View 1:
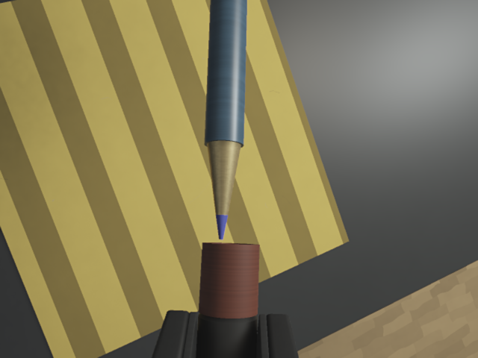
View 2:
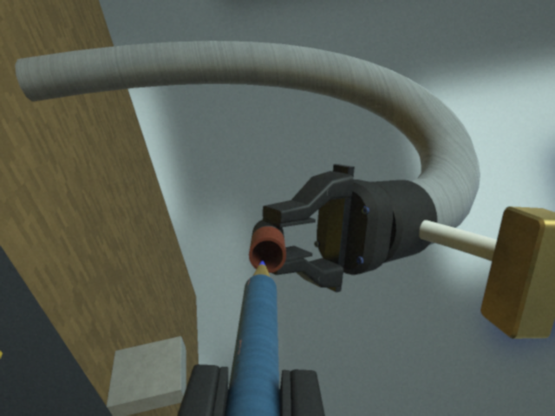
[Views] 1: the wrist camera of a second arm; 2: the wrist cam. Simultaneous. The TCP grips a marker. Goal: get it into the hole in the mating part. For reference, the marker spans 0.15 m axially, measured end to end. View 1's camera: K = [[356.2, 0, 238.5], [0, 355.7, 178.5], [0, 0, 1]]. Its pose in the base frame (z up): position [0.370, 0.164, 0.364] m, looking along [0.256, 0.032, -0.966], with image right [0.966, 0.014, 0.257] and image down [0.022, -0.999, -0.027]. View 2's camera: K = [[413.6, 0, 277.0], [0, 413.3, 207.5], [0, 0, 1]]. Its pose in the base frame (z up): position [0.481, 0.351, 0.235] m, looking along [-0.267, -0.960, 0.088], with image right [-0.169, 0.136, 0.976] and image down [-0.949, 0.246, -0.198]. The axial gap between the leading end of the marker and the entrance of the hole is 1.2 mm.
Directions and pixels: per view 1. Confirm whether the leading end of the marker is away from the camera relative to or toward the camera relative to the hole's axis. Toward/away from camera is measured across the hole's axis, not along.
away
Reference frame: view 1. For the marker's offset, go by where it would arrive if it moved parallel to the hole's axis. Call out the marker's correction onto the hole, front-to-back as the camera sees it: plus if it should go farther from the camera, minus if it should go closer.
-2.5 mm
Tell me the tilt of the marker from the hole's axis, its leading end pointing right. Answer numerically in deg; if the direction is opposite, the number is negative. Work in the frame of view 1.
1
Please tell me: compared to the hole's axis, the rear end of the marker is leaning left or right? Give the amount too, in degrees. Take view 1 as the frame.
left, 1 deg
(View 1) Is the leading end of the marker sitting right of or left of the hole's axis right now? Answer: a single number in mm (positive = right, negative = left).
-3.6
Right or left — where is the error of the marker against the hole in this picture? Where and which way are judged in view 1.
Left
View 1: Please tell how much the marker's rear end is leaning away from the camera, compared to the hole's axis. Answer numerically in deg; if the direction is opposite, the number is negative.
0
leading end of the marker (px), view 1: [220, 239]
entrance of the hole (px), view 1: [231, 243]
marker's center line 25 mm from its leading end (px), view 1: [223, 170]
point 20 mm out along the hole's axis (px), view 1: [233, 186]
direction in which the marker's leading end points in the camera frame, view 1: [-0.03, 0.99, -0.16]
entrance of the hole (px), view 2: [267, 255]
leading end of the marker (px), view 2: [262, 262]
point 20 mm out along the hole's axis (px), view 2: [267, 268]
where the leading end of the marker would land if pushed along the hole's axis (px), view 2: [262, 261]
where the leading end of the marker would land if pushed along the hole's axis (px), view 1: [220, 242]
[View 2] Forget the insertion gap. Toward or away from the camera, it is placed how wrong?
Too far away from the camera
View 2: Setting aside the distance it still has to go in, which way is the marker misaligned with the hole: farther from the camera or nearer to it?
Farther
